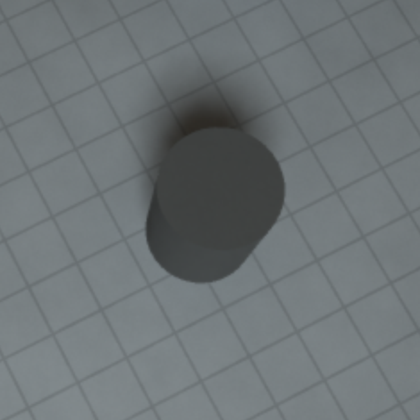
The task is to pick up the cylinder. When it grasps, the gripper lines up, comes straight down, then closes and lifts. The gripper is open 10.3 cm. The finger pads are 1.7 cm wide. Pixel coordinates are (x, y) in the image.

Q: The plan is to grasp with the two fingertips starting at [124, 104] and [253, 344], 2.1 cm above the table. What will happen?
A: It's held firmly, and lifts cleanly.
